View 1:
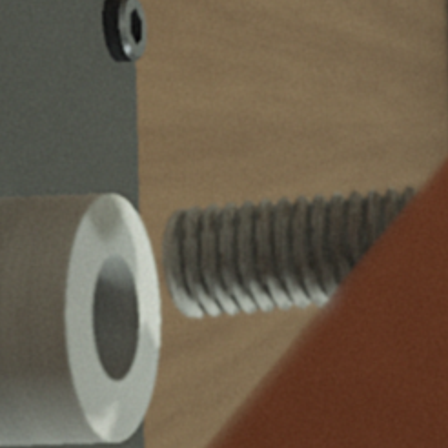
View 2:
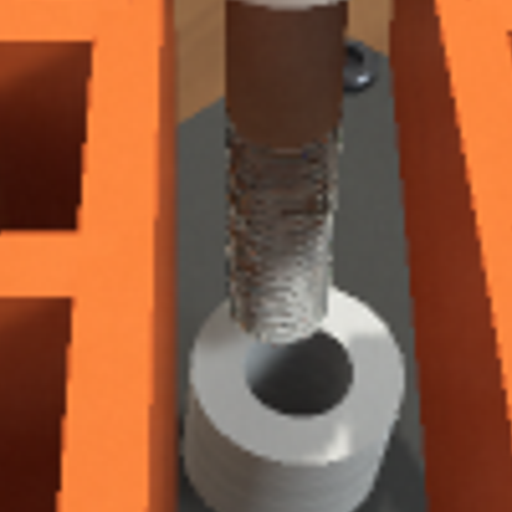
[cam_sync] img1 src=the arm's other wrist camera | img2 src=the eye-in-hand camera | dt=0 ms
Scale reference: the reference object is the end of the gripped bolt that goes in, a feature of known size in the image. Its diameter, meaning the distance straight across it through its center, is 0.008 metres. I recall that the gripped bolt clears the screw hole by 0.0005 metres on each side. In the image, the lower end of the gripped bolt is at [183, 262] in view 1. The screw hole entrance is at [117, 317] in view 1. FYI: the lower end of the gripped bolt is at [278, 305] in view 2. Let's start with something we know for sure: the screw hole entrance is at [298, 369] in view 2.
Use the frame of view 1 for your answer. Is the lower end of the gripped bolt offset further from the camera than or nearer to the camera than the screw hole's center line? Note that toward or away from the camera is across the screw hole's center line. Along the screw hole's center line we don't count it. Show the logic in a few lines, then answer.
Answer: View 1: leading end at [183, 262], screw hole at [117, 317]
View 2: leading end at [278, 305], screw hole at [298, 369]
Let g be the gap along the axis, d the offset away from view 1's camera, and s the offset downward in view 1
s ≈ -3.7 mm
In view 1 it looks 4.5 mm out along the axis: 0.94 g + 0.35 d + 0.01 s = 4.5
In view 2 it looks -2.7 mm across the axis (right is positive): 0.56 d + 0.83 s = -2.7
Solving: g = 4.6 mm, d = 0.7 mm
=> Further
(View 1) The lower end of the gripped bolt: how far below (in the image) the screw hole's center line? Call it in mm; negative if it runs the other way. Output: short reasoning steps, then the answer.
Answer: Leading end at [183, 262], screw hole at [117, 317]
Gap along the axis ≈ 4.6 mm
Pushed straight in, it lands at [119, 264]
Its miss has a component of 52.8 px toward the top of the picture
Scale that way ≈ 14.24 px/mm
Offset = 52.8 / 14.24 = 3.7 mm
=> -3.7
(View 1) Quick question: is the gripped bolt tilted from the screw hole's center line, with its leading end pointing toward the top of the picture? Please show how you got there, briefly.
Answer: Leading end at [183, 262]
10 mm back along its center line: [321, 250]
If it were straight, that would be at [324, 258]
The difference has a component of 8.1 px toward the top of the picture
At about 14.28 px/mm, that's 8.1 / 14.28 = 0.6 mm
Its rear end leans asin(0.6 / 10) = 3° that way, so its leading end points toward the bottom of the picture
=> No
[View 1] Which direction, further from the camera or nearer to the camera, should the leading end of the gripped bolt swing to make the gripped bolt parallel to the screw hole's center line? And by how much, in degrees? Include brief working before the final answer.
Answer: Leading end at [183, 262]
10 mm back along its center line: [321, 250]
If it were straight, that would be at [324, 258]
The difference has a component of 2.1 px nearer to the camera
At about 3.23 px/mm, that's 2.1 / 3.23 = 0.7 mm
Its rear end leans asin(0.7 / 10) = 4° that way, so its leading end points further from the camera
=> 4° nearer
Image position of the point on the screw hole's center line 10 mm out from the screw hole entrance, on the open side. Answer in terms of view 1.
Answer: [259, 313]
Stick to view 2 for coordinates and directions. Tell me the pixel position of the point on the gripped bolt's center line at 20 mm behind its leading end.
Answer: [282, 146]
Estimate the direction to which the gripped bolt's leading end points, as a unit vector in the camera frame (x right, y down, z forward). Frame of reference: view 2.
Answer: [0.02, 0.68, 0.73]
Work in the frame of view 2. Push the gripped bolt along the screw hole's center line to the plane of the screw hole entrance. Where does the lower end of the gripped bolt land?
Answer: [272, 336]
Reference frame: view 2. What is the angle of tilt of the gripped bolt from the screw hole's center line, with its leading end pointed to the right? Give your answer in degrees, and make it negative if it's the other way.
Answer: 5
